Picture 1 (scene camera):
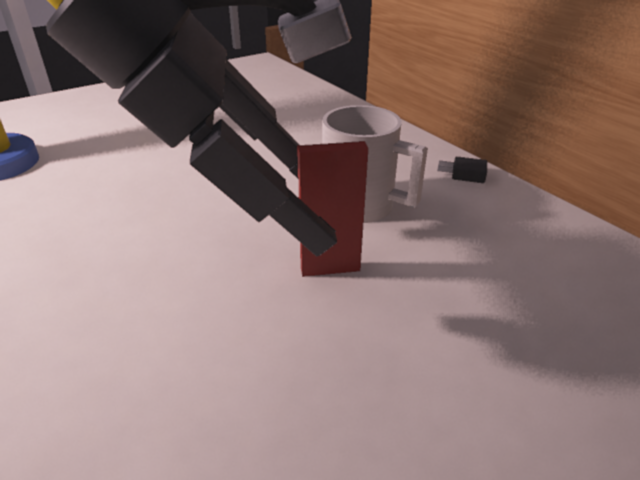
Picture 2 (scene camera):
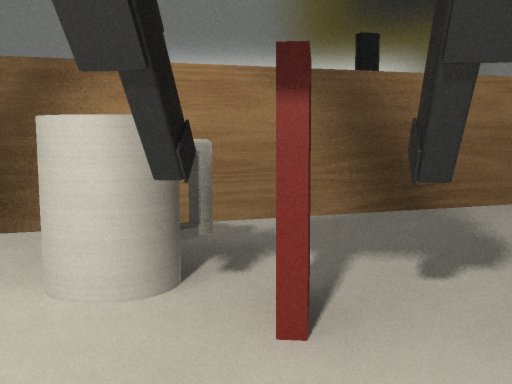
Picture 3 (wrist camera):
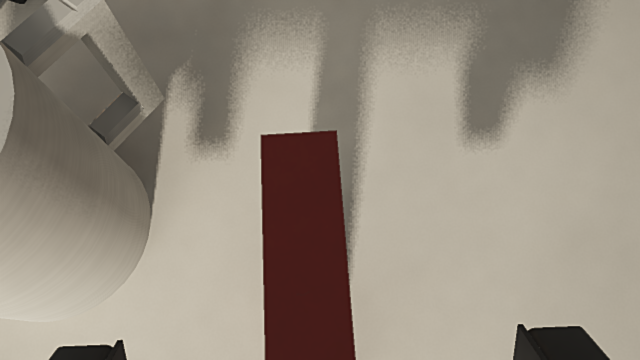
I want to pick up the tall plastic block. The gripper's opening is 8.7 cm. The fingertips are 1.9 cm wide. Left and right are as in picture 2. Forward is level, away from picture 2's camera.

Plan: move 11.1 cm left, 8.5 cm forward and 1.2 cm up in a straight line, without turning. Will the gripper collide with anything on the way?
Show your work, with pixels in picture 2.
Path of the gripper's tip: [297, 167] to [87, 136]
Height above the table: 6.6 cm to 7.9 cm
After 3.3 cm, a finger hits the mug at [115, 142].
Answer: Yes
